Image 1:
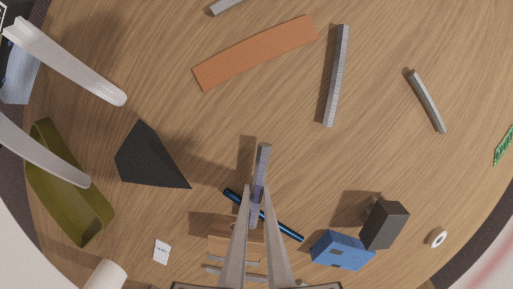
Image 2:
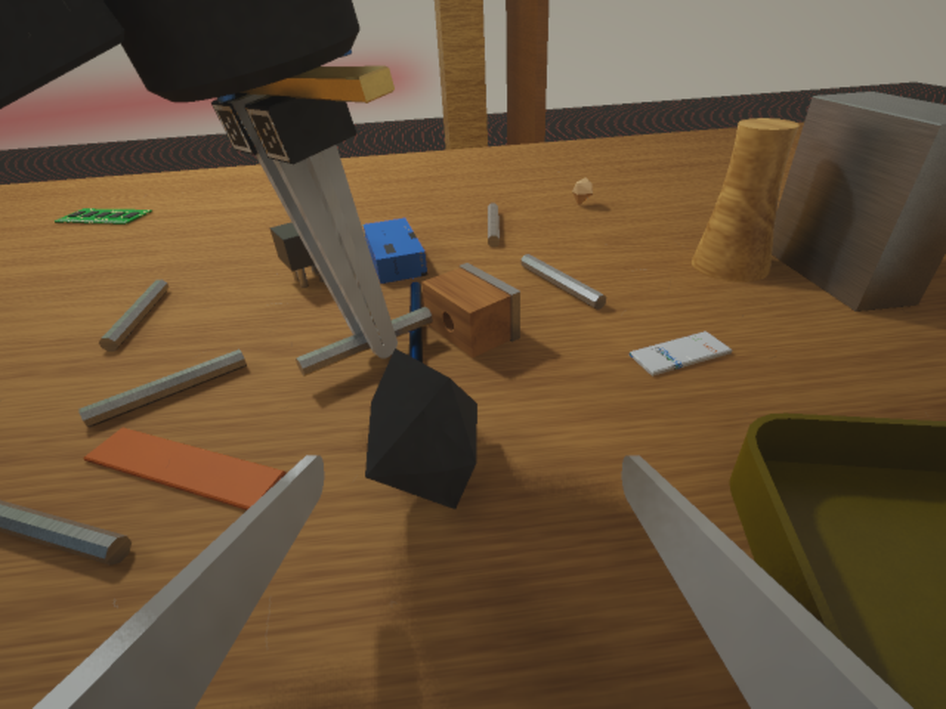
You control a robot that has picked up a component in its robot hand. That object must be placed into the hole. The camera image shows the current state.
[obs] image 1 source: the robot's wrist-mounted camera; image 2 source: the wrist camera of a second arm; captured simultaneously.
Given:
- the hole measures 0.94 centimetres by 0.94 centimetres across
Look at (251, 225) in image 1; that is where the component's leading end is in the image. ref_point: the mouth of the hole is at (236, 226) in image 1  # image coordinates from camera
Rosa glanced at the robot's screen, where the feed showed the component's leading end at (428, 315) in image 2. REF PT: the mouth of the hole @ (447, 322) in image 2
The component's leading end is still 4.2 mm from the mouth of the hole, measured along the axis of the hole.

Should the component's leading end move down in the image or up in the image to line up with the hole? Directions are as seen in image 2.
down
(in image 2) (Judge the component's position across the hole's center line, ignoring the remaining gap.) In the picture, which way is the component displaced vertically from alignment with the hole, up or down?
Up
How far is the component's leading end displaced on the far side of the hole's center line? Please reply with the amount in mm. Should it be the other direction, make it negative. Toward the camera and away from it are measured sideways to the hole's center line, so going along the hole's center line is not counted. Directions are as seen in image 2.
+8.5
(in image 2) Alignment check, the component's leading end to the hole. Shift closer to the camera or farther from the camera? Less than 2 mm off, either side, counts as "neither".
closer
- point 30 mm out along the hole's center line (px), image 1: (240, 195)
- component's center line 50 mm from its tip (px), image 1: (261, 167)
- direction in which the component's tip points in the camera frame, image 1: [-0.14, 0.93, 0.34]
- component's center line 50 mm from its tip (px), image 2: (333, 353)
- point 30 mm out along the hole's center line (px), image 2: (393, 344)
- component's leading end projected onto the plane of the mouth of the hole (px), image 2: (435, 312)
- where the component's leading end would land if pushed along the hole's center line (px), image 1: (250, 229)
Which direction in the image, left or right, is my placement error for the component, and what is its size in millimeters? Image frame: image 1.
Right, 10.8 mm
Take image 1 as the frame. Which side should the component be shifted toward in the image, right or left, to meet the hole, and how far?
Left, 10.8 mm
